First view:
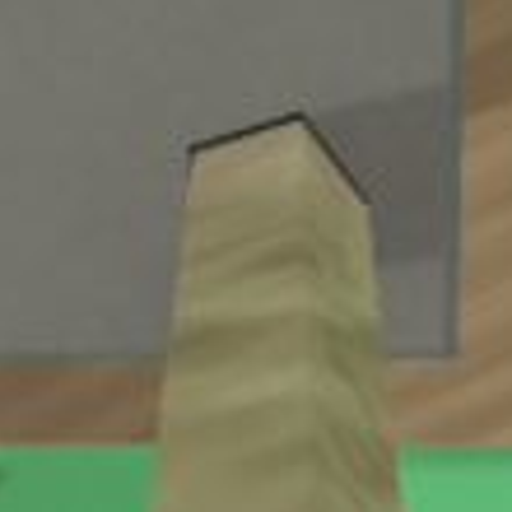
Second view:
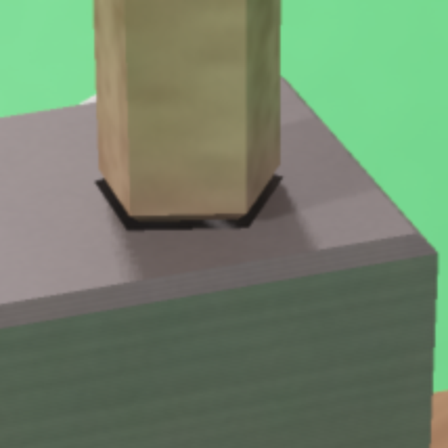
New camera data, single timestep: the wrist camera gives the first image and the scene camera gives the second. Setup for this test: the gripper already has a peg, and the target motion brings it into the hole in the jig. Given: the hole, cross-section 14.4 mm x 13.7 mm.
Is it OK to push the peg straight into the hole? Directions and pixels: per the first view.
Yes. It's lined up and straight, so push it straight in.
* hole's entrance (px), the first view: [270, 201]
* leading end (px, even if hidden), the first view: [271, 202]
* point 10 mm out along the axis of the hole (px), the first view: [269, 252]
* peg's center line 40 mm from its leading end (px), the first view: [268, 458]
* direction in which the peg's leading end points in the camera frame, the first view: [0.00, -0.21, 0.98]
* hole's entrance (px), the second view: [188, 192]
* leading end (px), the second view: [188, 190]
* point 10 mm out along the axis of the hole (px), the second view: [186, 69]
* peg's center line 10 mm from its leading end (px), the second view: [187, 66]
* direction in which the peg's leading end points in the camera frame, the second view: [0.07, 0.83, 0.55]
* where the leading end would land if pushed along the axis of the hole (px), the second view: [188, 192]
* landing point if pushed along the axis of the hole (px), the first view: [271, 201]
